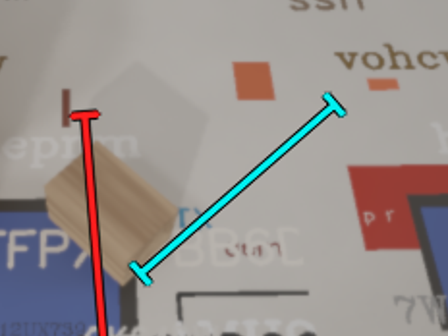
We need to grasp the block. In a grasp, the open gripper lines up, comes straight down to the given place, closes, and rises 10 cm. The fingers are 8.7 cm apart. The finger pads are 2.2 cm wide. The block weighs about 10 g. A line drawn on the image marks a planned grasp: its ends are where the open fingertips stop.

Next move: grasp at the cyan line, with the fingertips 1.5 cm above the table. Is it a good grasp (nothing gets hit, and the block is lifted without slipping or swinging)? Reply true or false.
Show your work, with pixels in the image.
Open fingertips: [140, 273] and [334, 104]
Way in: a finger hits the block at [116, 238].
Answer: false
